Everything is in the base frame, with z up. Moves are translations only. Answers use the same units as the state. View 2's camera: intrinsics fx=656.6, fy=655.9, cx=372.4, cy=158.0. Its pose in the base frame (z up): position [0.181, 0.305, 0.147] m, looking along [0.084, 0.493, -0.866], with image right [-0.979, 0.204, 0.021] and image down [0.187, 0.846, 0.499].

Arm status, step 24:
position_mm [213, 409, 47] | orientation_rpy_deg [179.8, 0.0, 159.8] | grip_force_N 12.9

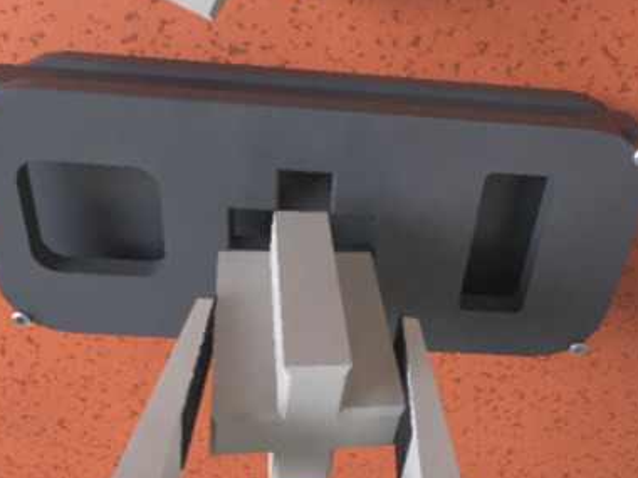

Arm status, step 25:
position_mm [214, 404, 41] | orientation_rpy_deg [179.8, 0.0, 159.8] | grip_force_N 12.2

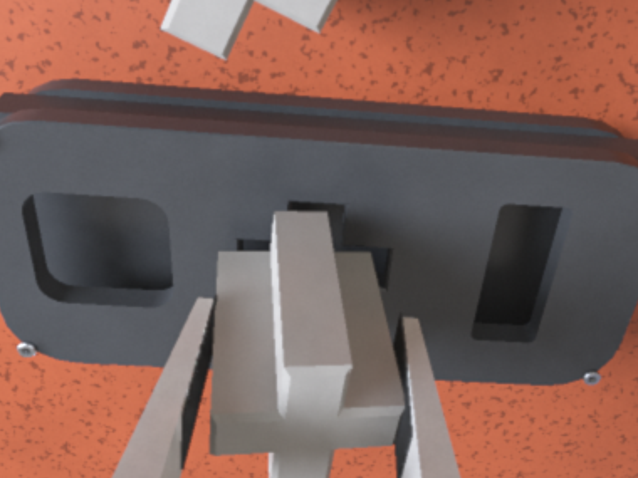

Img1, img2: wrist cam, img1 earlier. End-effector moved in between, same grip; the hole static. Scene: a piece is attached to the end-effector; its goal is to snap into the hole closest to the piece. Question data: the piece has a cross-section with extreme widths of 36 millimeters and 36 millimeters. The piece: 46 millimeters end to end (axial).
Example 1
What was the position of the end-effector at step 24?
[213, 409, 47]
